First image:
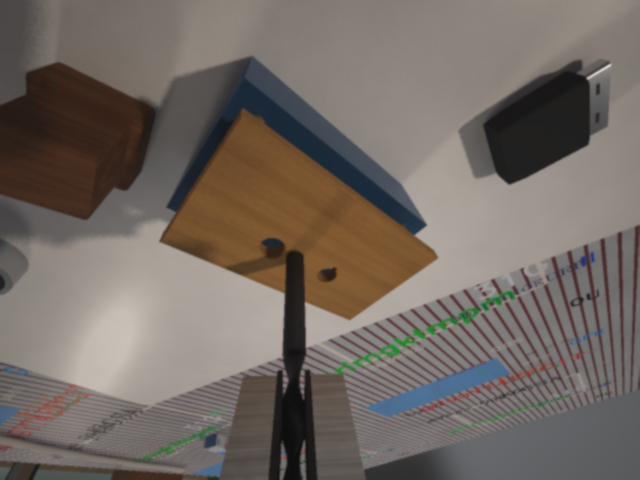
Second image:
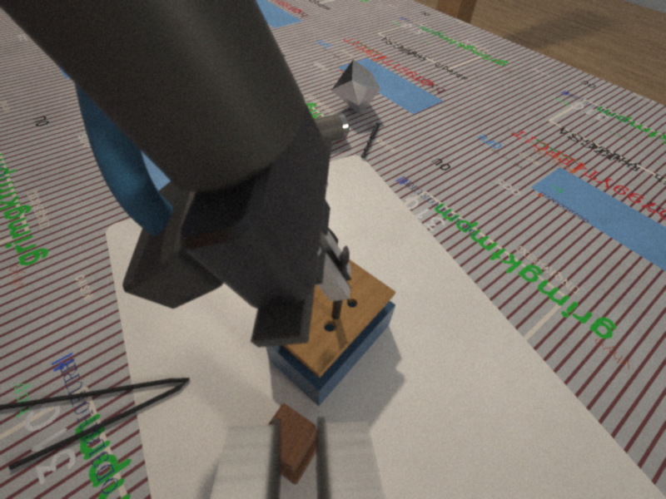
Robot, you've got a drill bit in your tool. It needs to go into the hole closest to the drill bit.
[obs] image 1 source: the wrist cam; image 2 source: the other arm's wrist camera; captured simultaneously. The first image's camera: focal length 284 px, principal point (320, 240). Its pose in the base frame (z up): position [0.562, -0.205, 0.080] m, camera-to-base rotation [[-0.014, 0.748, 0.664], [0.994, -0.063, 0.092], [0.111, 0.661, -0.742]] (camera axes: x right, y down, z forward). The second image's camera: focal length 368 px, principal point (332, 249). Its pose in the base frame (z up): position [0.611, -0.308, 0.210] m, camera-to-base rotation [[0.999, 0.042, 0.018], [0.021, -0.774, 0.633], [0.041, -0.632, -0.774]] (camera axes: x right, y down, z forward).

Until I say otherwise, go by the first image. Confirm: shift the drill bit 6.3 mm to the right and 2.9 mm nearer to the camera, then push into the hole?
No. That move goes the wrong way. Swing the drill bit's tail end 2.9° to the right, pivoting on its leading end. Shift the drill bit 6.3 mm to the left and 2.9 mm nearer to the camera. Then slide it straight in.
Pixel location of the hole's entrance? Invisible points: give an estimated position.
(272, 248)
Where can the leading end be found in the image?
(295, 256)
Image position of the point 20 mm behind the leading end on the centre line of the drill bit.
(294, 318)
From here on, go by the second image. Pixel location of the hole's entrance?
(329, 325)
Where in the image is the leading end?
(335, 316)
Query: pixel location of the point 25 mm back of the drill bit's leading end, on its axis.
(338, 294)
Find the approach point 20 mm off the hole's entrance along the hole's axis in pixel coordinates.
(330, 307)
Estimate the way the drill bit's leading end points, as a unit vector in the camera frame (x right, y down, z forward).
[-0.06, 0.59, 0.81]
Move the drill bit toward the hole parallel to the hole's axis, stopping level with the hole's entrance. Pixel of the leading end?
(335, 316)
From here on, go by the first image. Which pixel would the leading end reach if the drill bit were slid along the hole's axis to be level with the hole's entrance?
(295, 255)
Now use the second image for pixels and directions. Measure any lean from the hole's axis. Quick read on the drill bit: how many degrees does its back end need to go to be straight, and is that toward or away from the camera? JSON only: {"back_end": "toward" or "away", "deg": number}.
{"back_end": "away", "deg": 2.9}
